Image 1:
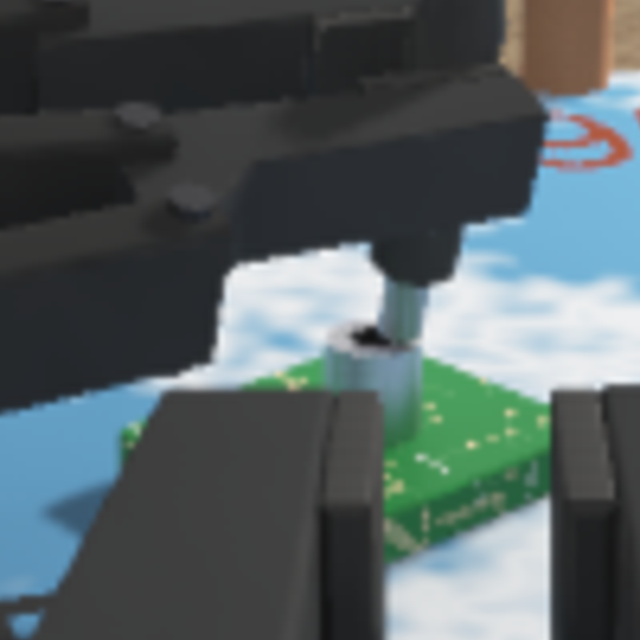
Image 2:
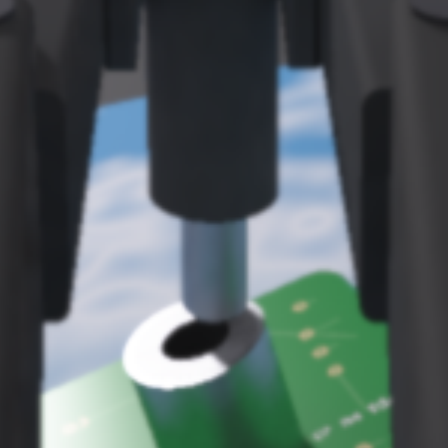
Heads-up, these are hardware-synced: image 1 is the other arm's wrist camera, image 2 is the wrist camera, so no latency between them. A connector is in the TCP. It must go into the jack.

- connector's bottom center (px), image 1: (398, 334)
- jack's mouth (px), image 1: (374, 337)
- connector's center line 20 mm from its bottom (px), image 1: (425, 197)
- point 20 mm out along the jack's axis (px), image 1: (377, 179)
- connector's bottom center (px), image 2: (214, 311)
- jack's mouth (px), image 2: (194, 339)
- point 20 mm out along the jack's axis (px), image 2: (121, 125)
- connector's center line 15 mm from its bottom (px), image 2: (213, 145)
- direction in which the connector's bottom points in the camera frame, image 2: [0.02, 0.96, 0.27]
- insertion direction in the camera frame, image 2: [0.30, 0.92, 0.26]
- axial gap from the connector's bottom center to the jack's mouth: 0.7 mm
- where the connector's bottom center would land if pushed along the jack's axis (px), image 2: (217, 318)
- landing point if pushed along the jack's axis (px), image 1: (397, 340)
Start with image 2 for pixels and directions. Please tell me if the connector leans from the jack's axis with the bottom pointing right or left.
left
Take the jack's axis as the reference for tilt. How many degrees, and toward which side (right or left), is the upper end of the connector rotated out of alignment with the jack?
16° to the right
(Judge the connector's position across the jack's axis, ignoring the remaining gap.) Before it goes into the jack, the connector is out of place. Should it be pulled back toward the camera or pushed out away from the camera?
Pulled back
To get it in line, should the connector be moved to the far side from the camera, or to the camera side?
To the camera side, 1.8 mm.
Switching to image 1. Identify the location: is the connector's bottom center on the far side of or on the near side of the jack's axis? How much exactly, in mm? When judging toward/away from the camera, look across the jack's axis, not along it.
0.7 mm to the near side
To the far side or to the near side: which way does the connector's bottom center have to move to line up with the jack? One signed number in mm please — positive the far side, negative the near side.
+0.7
